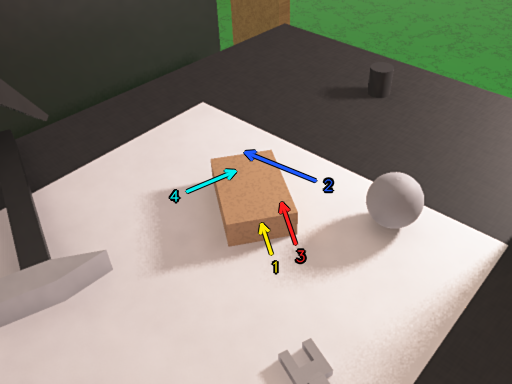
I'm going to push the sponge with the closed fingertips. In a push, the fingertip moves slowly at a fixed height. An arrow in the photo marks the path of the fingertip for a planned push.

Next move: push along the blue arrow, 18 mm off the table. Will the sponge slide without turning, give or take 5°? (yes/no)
no
